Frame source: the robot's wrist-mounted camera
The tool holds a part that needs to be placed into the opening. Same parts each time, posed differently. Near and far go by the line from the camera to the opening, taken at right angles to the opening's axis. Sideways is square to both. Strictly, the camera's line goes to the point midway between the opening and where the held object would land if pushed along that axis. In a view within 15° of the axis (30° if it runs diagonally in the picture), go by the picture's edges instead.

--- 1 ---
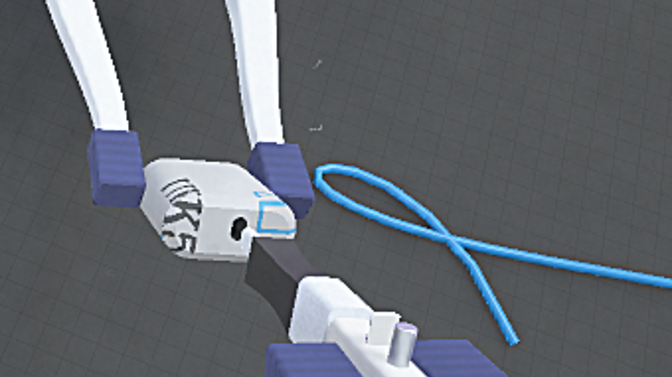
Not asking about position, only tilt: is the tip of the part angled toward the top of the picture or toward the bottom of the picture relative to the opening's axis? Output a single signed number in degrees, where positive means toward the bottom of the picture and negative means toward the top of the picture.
0

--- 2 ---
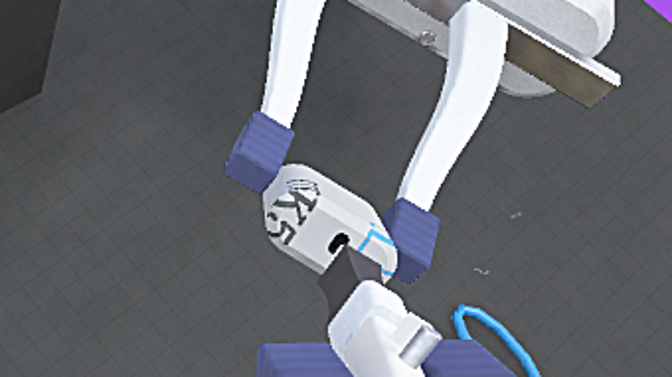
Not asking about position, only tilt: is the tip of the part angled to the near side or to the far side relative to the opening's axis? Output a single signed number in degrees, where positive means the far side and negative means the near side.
0

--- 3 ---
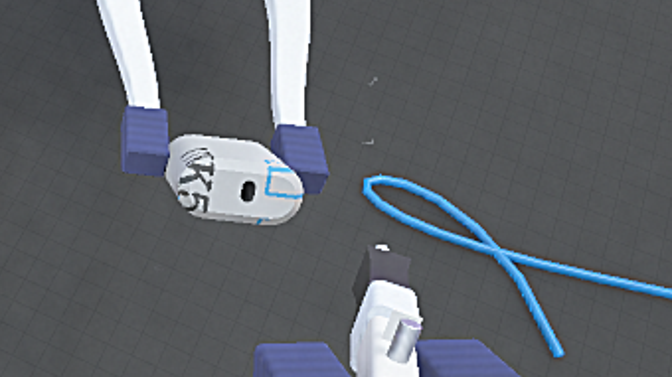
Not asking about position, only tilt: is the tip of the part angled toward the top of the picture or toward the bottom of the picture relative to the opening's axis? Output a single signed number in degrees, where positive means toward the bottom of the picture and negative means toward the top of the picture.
0

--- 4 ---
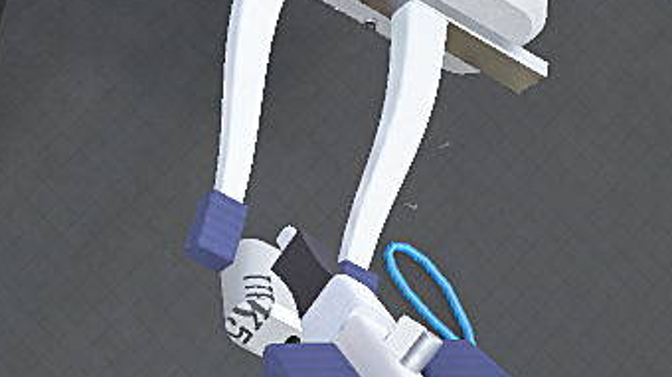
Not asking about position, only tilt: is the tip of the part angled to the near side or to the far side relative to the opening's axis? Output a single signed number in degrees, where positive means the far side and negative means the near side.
8

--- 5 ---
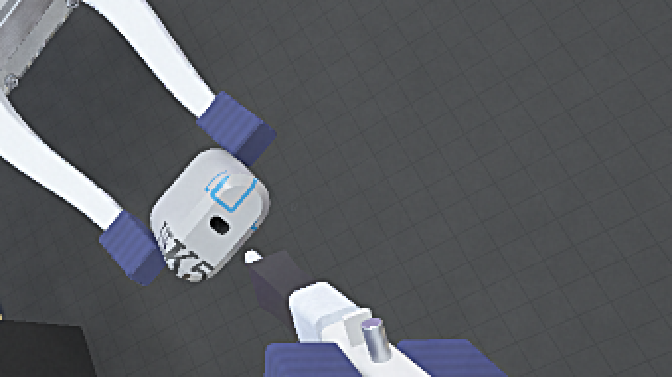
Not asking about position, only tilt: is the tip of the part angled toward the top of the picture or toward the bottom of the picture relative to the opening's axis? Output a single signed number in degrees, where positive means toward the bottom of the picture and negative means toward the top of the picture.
2

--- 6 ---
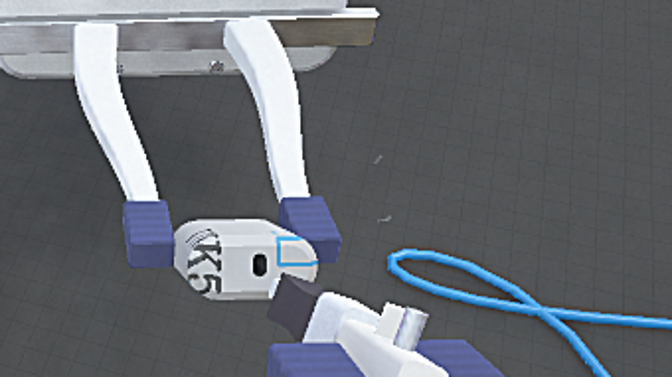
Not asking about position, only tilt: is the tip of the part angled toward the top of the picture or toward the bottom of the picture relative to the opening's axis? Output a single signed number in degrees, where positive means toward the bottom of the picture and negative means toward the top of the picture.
0
